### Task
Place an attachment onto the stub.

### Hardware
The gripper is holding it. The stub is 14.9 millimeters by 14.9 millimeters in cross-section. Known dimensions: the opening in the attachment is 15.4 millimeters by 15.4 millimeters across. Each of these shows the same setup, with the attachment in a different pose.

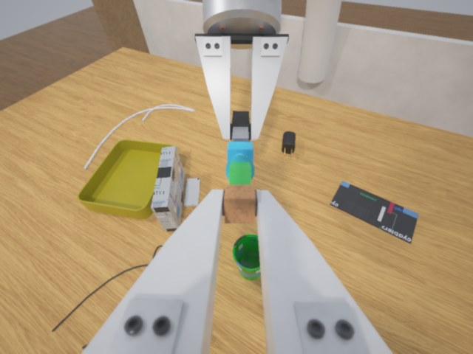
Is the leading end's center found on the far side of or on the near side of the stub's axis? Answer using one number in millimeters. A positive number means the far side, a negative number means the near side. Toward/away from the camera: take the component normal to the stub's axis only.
0.0
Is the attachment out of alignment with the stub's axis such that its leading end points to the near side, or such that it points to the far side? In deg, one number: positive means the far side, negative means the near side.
0
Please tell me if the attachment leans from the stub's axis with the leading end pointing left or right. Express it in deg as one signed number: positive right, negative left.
0
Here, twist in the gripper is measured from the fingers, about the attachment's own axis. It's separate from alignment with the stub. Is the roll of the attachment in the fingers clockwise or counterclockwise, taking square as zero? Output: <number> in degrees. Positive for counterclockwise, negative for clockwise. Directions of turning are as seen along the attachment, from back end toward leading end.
0
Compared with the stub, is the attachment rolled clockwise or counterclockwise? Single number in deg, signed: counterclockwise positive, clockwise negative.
0
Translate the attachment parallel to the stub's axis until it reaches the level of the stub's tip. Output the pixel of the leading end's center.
[240, 145]
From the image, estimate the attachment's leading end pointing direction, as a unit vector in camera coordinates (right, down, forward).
[0.02, -0.51, 0.86]

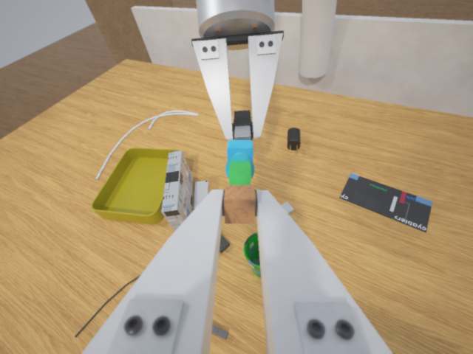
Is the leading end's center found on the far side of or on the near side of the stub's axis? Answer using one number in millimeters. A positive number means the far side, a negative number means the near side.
-1.5
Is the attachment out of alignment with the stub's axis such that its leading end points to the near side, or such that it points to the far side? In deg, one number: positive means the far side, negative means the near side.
-2
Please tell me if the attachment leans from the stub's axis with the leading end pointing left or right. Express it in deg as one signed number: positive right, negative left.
0
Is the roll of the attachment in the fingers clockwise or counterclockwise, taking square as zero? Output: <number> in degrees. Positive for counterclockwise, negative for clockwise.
0
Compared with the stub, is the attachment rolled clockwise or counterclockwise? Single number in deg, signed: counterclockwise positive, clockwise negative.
-5
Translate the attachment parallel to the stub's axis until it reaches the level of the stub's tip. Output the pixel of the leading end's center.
[240, 142]
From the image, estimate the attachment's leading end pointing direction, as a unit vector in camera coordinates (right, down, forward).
[0.02, -0.53, 0.85]

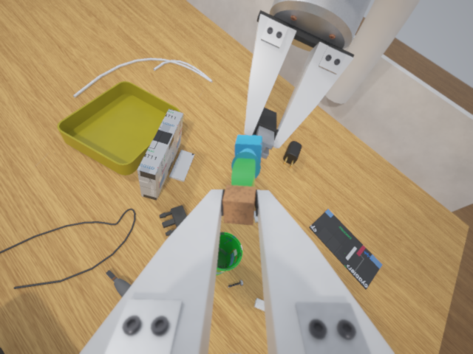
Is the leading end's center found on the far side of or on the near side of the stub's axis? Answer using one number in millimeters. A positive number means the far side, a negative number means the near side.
-1.9
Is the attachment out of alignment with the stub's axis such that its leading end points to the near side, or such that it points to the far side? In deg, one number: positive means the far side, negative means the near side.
-3
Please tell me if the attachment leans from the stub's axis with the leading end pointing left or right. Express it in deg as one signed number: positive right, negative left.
-1
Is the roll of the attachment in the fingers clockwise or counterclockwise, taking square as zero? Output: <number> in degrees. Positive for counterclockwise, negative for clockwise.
1
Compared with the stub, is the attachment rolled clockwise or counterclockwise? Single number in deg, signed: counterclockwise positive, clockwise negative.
21
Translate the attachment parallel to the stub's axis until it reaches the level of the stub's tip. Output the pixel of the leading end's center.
[249, 145]
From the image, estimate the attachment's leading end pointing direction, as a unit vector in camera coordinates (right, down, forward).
[0.12, -0.59, 0.80]

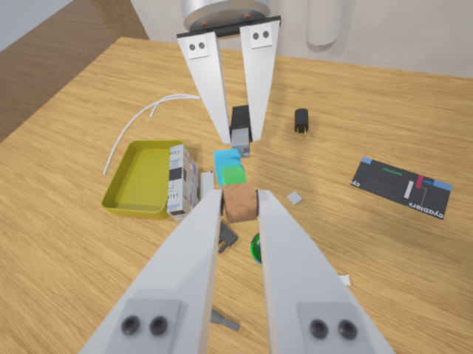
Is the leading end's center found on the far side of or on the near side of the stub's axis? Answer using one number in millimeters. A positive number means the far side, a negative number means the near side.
7.3
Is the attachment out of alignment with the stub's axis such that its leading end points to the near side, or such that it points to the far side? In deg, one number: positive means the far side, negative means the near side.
15
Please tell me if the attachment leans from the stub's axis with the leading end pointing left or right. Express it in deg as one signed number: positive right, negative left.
-9
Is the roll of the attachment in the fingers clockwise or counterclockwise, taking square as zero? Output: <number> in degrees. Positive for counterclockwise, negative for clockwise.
4
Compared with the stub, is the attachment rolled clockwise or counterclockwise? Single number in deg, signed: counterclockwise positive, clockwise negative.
-6
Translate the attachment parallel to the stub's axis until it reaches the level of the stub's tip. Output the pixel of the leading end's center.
[226, 157]
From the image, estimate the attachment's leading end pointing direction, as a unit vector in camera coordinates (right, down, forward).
[-0.15, -0.40, 0.90]

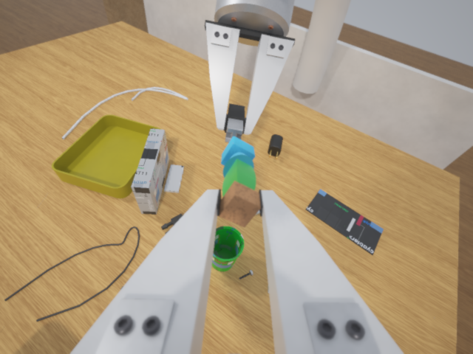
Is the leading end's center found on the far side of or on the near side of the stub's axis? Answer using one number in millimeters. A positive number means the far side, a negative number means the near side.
3.2
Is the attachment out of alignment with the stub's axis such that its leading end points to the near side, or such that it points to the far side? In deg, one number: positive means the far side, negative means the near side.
-1
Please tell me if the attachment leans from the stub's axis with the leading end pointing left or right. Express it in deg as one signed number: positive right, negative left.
-2
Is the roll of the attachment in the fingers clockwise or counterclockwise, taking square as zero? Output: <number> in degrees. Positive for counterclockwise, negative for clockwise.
-31
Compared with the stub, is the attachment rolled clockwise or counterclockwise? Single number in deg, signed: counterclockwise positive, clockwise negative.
-21
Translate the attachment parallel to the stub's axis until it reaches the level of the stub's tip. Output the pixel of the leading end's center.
[238, 139]
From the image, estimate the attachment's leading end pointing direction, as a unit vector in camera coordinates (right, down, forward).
[-0.01, -0.53, 0.85]

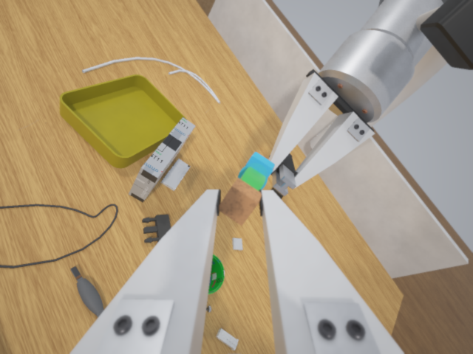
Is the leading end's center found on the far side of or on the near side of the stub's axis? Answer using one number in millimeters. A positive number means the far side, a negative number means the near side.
-20.9
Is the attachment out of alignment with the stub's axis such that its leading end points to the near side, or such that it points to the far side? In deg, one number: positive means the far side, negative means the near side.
7
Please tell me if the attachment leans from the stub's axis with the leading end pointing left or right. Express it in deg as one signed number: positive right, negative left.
7
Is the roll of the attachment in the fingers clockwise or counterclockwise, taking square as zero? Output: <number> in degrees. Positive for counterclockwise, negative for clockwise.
-30
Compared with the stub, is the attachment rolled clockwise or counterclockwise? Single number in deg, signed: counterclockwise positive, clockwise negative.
10
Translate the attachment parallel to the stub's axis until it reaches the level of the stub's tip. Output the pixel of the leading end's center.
[259, 166]
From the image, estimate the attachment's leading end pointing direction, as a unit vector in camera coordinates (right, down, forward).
[0.24, -0.32, 0.92]

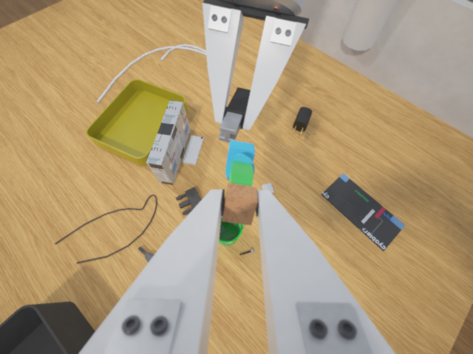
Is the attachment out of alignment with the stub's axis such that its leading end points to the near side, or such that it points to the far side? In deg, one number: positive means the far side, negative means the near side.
16
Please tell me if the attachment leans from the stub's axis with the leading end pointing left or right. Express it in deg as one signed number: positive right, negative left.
-7
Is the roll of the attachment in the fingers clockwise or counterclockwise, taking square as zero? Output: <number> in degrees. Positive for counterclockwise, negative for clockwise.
-9
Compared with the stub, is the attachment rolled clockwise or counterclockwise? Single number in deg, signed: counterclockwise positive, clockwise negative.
0
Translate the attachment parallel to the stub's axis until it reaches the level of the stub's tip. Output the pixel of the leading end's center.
[244, 141]
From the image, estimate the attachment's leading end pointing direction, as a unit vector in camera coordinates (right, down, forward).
[0.02, -0.51, 0.86]

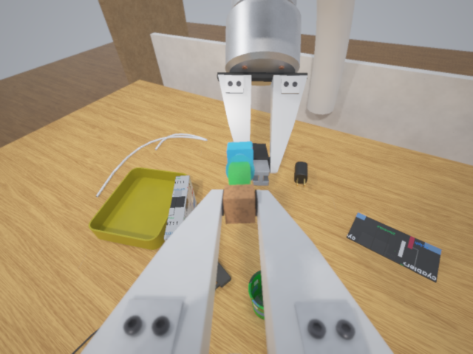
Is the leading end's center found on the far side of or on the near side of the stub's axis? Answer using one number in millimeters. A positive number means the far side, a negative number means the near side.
-26.4
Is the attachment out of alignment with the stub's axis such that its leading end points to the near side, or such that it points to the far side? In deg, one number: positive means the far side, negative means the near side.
-6
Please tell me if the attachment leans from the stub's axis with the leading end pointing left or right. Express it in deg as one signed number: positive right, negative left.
-1
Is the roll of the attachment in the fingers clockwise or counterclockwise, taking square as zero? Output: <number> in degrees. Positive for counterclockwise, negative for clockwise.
4
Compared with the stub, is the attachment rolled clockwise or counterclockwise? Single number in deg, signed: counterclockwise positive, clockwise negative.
4
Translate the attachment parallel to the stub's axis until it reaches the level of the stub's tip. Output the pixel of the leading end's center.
[240, 151]
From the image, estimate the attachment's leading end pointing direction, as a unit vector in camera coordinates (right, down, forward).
[0.02, -0.51, 0.86]
